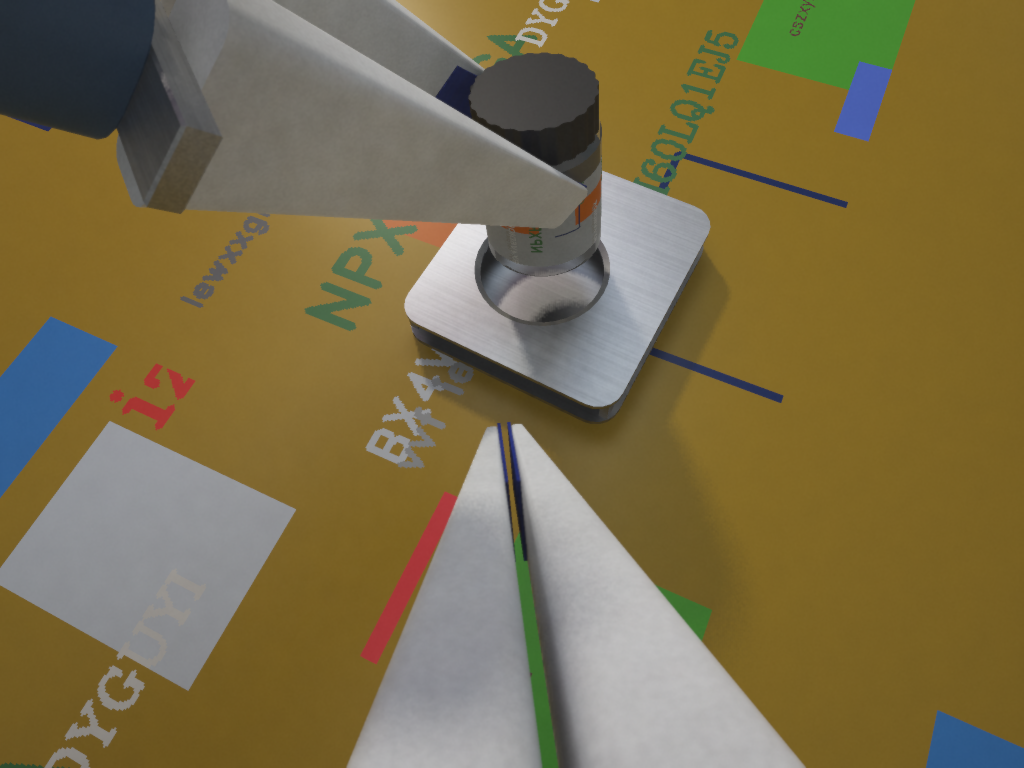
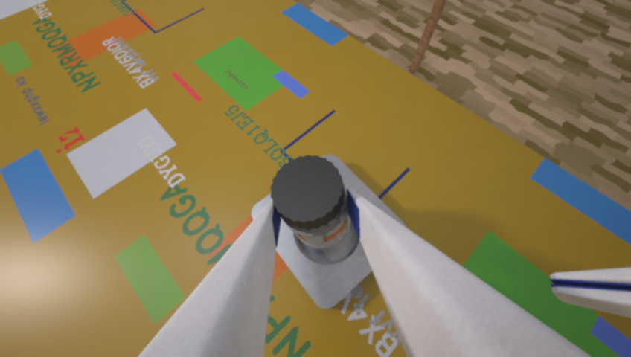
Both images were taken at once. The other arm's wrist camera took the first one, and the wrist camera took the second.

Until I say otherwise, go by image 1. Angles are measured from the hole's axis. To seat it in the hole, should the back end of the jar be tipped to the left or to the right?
right
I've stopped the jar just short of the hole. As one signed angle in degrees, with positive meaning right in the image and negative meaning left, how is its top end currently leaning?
-3°
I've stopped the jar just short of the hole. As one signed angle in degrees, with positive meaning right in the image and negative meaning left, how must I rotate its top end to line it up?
3°
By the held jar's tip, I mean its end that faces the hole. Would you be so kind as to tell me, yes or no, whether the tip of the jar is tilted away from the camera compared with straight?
No
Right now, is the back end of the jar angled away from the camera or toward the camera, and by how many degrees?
Away from the camera, 9 degrees
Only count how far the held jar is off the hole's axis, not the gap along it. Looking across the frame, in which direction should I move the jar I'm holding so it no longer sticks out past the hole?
To the left.
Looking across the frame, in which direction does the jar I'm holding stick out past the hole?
To the right.
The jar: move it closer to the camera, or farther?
Closer
